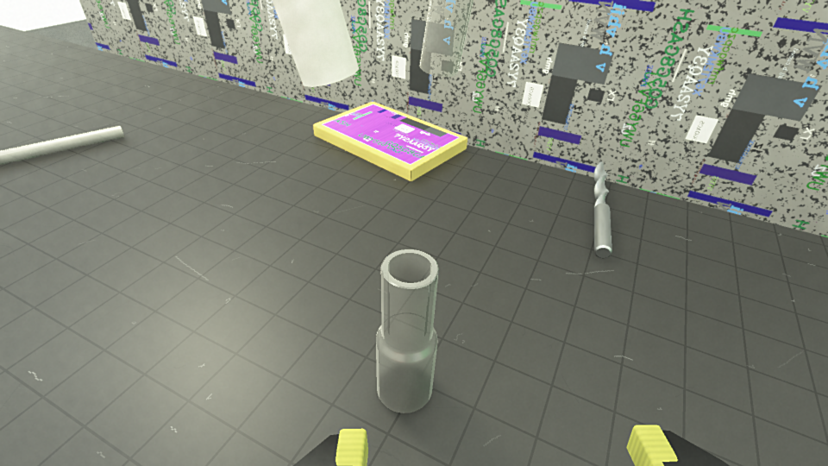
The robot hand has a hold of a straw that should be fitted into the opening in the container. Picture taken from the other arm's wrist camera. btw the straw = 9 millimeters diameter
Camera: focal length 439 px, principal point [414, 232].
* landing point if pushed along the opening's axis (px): [424, 268]
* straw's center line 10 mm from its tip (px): [447, 23]
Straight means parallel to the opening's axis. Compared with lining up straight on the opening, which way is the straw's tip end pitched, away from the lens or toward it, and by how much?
Away from the lens, 4°
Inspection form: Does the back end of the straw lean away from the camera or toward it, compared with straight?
The back end leans 4° toward the camera.
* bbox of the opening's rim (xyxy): [387, 252, 432, 283]
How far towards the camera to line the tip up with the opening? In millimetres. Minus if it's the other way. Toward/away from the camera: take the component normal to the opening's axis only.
0
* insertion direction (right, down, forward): [-0.04, 0.78, 0.62]
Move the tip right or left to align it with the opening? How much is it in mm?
left, 5 mm
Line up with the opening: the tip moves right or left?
left
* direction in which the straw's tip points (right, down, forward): [-0.14, 0.73, 0.67]
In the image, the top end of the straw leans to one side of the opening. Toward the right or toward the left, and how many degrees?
Toward the right, 6°
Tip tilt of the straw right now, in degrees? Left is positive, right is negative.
+6°
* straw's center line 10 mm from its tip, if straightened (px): [442, 21]
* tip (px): [438, 68]
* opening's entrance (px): [409, 267]
